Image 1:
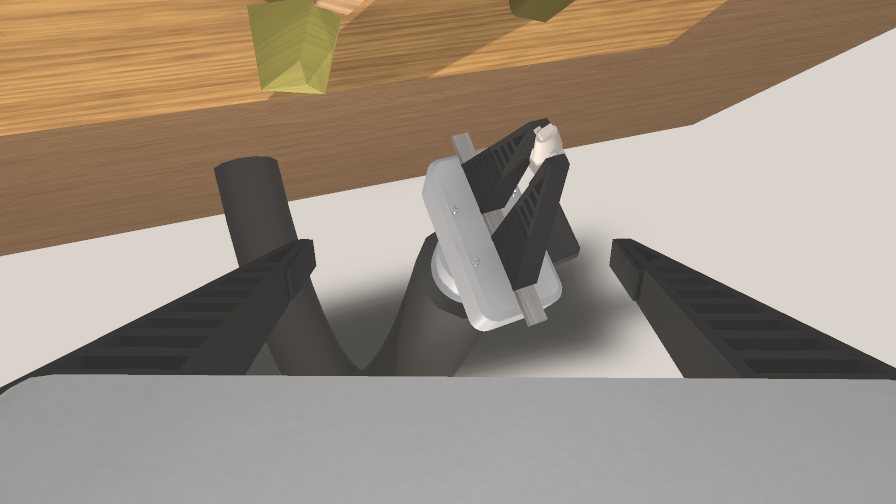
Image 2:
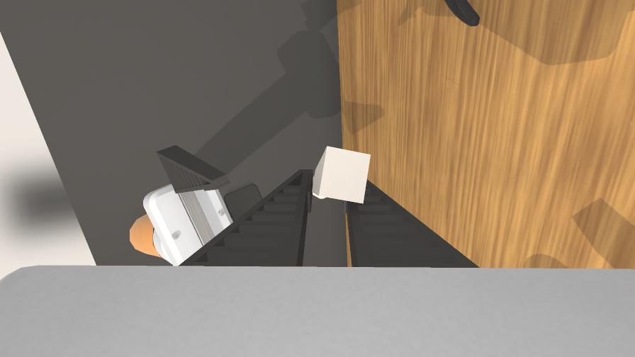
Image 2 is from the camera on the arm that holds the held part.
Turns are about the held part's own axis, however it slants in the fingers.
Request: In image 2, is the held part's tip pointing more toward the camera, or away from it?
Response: away
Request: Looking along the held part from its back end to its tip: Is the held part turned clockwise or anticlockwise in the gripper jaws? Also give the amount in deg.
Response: clockwise, 9.6°
